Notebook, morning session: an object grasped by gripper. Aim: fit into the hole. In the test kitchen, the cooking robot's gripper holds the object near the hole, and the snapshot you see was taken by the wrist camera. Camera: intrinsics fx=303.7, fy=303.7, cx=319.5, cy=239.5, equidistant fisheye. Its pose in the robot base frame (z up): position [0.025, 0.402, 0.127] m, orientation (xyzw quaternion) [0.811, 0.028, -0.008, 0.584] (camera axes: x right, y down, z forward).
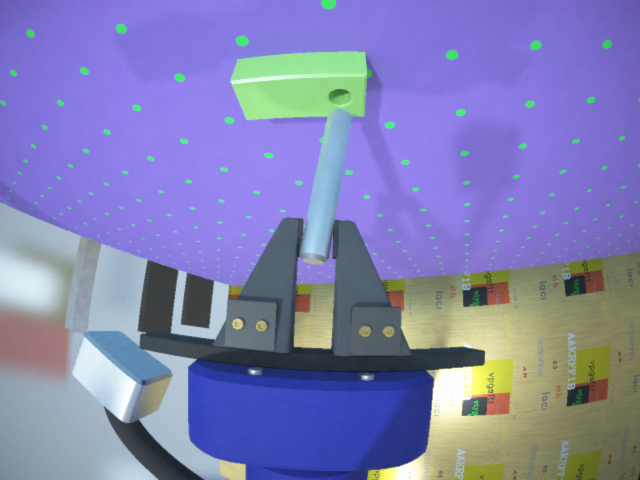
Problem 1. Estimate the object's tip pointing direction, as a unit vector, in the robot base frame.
[0.12, 0.00, -0.99]
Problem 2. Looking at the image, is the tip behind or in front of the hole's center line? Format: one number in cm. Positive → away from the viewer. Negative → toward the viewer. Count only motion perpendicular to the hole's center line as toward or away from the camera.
0.00
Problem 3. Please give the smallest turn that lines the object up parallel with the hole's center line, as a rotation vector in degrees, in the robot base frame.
[0, 7, 0]
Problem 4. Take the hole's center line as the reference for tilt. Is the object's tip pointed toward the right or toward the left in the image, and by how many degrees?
Toward the right, 7.1°
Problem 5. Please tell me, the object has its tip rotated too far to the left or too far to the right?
Too far to the right.
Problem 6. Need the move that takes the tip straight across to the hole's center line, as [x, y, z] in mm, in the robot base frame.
[0.0, 0.0, 0.0]
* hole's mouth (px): (340, 98)
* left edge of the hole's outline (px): (328, 97)
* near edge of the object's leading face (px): (340, 108)
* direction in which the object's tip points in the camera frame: [0.17, -0.93, 0.31]
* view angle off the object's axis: 47.7°
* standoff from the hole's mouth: 1.11 cm
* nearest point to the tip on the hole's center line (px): (340, 114)
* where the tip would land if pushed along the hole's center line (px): (340, 98)
